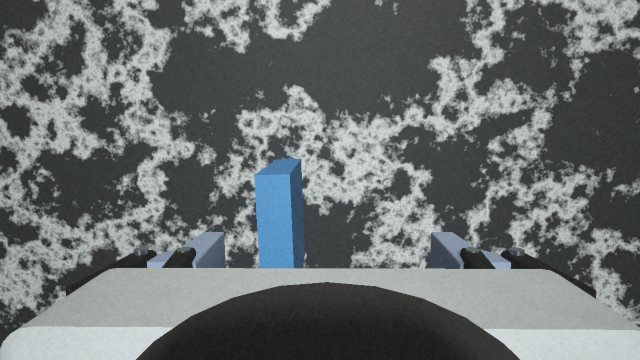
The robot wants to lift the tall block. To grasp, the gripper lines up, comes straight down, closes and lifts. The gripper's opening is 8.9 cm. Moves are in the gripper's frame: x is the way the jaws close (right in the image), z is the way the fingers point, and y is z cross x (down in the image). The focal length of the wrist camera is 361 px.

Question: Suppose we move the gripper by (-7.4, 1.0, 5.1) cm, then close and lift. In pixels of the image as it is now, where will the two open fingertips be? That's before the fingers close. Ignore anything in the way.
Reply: (124, 238) and (276, 238)

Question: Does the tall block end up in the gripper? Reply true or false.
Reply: false

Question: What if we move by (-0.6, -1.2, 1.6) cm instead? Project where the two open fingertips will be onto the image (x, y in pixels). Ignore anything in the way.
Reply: (220, 216) and (409, 215)

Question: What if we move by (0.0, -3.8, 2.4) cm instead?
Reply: (235, 161) and (419, 160)

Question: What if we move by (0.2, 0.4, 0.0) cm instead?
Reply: (229, 261) and (434, 261)

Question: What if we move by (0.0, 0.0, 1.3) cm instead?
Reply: (232, 242) and (422, 243)

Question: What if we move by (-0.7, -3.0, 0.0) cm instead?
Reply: (206, 183) and (417, 183)
